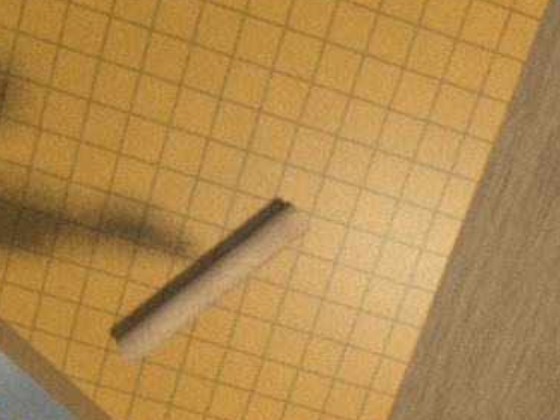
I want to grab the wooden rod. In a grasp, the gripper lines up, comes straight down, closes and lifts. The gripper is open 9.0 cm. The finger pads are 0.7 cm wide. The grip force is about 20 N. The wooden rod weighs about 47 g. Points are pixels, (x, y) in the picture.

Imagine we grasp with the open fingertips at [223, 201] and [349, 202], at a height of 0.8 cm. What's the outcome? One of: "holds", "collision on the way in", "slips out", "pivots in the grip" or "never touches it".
slips out
